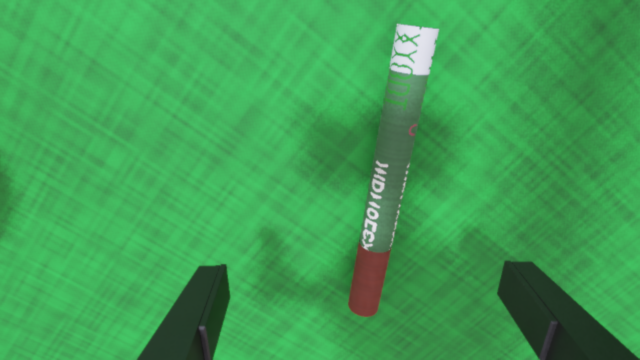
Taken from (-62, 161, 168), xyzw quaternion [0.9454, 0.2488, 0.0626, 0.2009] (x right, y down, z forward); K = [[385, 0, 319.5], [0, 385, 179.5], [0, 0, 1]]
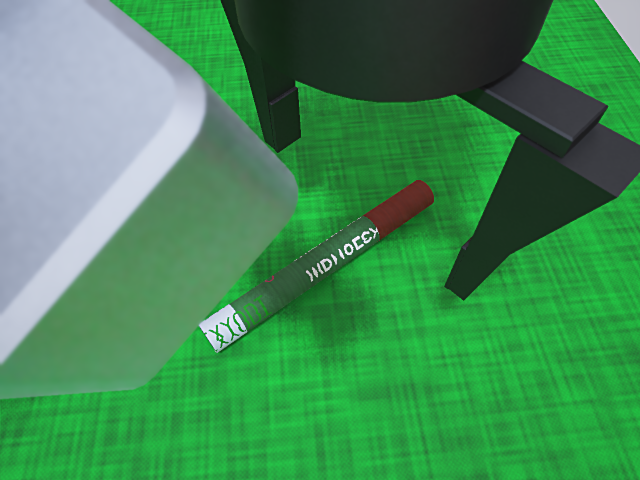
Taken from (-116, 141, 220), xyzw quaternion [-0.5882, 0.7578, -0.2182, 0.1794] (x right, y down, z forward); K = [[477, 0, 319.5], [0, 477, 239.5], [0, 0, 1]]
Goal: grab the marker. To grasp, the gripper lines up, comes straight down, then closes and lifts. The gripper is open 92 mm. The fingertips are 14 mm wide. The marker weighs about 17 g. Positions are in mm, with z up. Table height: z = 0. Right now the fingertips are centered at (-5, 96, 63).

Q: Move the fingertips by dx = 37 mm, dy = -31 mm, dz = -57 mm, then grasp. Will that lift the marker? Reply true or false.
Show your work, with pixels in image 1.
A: Open fingertips: (291, 280) and (466, 277)
Their height above the table: 7 mm
Way in: clear.
The fingers overlap it by 10 mm from their tips.
Width at the pads: 16 mm
Once gripped, the pads press on it head-on.
Weight: about 17 g
Center of mass: (385, 189), 53 mm horizontally from the middle of where it's gripped
The pads can hold that.
Answer: true

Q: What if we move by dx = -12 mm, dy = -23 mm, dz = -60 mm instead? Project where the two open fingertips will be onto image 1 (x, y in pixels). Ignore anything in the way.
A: (211, 224) and (397, 222)

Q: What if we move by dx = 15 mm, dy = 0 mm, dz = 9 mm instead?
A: (266, 314) and (546, 310)
